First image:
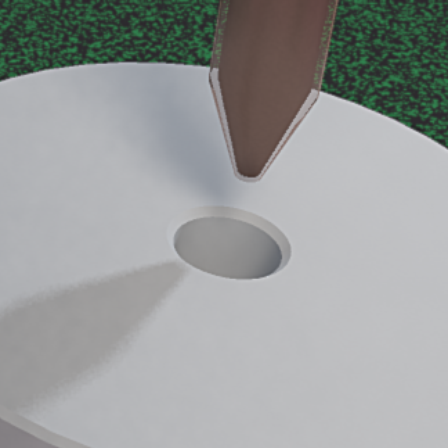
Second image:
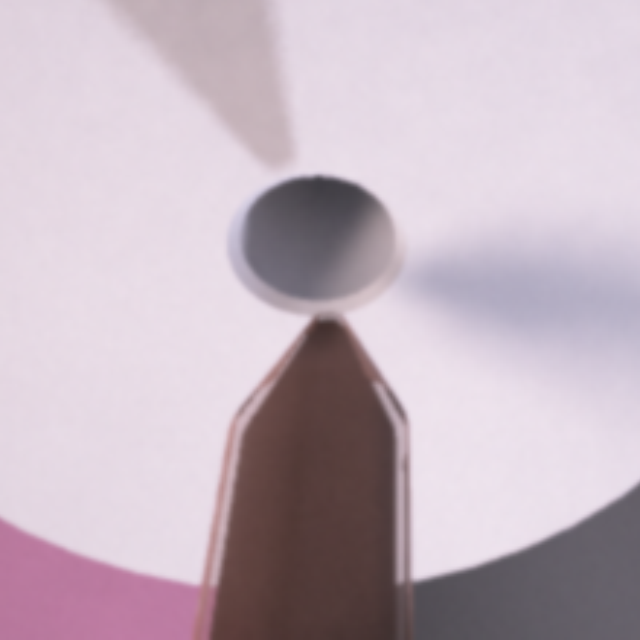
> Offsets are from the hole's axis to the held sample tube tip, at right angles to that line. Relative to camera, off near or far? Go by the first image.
Far

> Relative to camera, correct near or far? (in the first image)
Near

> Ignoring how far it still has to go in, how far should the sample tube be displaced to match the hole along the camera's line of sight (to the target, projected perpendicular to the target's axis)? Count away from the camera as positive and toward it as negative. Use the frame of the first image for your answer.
-4.2 mm

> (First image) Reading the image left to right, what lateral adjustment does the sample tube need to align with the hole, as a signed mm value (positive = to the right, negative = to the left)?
-0.8 mm

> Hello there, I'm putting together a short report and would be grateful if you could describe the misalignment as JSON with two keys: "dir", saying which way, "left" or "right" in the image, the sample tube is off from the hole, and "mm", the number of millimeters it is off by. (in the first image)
{"dir": "right", "mm": 0.8}

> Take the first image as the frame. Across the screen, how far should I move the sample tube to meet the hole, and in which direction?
0.8 mm to the left

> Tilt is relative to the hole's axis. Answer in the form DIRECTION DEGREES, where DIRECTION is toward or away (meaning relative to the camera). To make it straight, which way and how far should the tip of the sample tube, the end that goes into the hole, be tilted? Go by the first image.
away 3.1

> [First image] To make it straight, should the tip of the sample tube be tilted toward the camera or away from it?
The tip should be tilted 3.1° away from the camera.

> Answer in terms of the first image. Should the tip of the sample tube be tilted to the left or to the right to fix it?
The tip should be tilted to the left.

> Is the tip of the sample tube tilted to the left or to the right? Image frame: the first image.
The tip is tilted to the right.

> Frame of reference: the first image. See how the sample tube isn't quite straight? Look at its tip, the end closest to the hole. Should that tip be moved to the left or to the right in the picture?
Left
